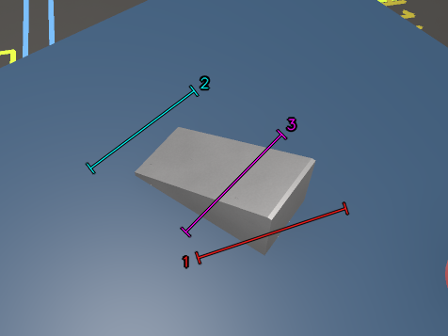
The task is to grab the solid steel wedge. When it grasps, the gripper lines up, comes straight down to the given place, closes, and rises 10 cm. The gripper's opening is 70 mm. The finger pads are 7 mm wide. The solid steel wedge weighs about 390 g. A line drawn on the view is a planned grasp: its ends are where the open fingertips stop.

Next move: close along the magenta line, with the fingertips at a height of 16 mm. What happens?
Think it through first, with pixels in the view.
Open fingertips: (185, 232) and (281, 134)
Way in: clear.
The fingers overlap it by 8 mm from their tips.
Width at the pads: 35 mm
Once gripped, the pads press on it about 5° from head-on.
Weight: about 390 g
Center of mass: (236, 185), 1 mm horizontally from the middle of where it's gripped
The pads can hold that.
Answer: It's held firmly, and lifts cleanly.
